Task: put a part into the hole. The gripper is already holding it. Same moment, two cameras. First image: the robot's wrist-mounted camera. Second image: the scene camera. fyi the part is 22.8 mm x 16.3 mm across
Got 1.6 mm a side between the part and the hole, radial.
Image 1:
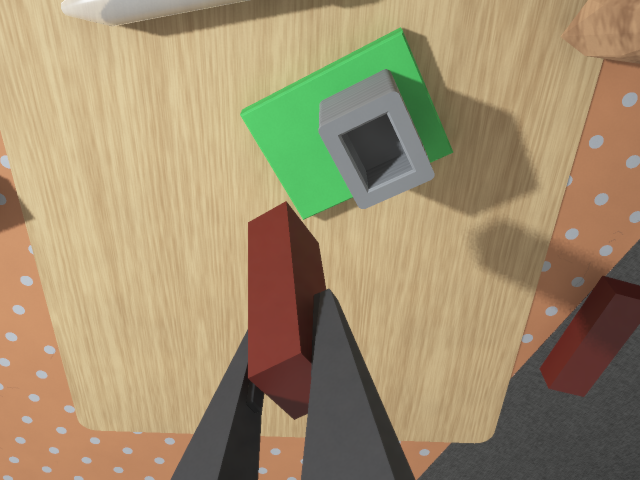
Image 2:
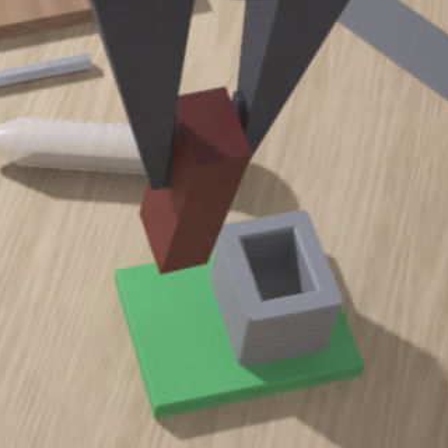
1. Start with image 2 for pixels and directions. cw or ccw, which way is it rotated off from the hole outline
ccw
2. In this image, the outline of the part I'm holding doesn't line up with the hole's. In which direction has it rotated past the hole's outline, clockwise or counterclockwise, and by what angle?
Counterclockwise, 3.6°.
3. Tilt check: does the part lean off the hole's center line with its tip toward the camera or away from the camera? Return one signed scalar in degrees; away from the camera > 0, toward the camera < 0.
+6.4
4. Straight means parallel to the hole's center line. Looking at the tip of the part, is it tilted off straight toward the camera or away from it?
Away
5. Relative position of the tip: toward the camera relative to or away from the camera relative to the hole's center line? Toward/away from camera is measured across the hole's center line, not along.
Toward
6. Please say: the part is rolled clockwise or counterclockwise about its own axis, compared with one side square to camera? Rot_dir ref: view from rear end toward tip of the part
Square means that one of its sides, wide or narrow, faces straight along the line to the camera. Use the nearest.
Counterclockwise
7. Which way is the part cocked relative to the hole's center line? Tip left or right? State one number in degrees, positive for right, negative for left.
-6.0
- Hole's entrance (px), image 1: [377, 153]
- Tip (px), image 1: [284, 232]
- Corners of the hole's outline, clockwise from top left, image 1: [341, 136], [387, 114], [413, 170], [369, 190]
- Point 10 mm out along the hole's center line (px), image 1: [379, 163]
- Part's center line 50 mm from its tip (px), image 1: [292, 331]
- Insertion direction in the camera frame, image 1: [0.01, -0.52, 0.86]
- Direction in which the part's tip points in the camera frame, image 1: [-0.10, -0.60, 0.79]
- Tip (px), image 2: [172, 238]
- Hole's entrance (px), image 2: [279, 263]
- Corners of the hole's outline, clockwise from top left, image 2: [241, 238], [294, 228], [317, 289], [263, 299]
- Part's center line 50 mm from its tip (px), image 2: [198, 162]
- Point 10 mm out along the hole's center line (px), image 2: [282, 247]
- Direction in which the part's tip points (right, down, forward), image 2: [-0.12, 0.45, 0.88]
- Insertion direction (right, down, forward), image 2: [-0.03, 0.57, 0.82]
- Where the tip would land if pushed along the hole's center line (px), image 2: [167, 286]
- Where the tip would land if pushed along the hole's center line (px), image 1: [288, 196]
